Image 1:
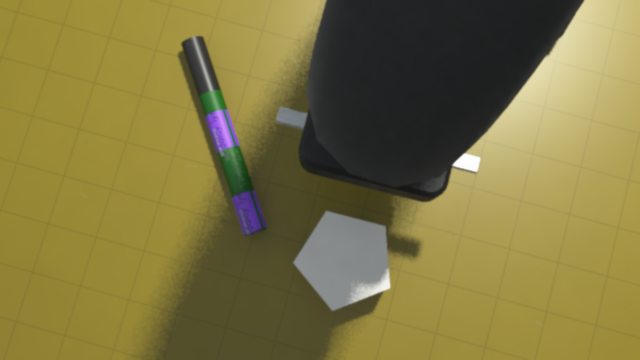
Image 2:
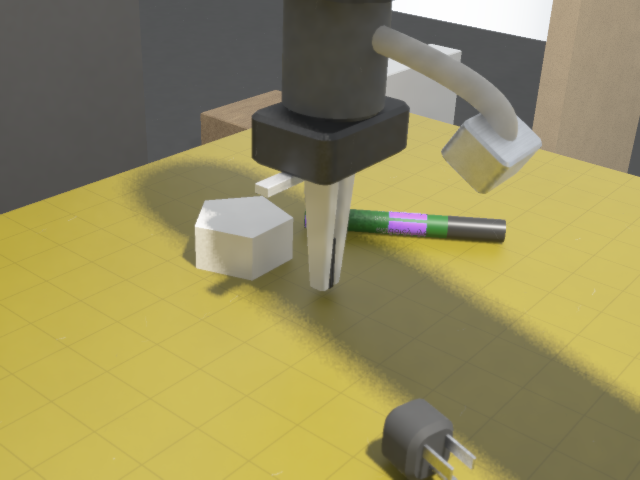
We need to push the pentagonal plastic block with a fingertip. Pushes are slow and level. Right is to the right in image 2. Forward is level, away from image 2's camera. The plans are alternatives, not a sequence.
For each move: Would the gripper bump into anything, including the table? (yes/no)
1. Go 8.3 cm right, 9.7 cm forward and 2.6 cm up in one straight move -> no
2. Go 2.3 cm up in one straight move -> no
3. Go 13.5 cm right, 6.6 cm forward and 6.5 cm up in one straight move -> no
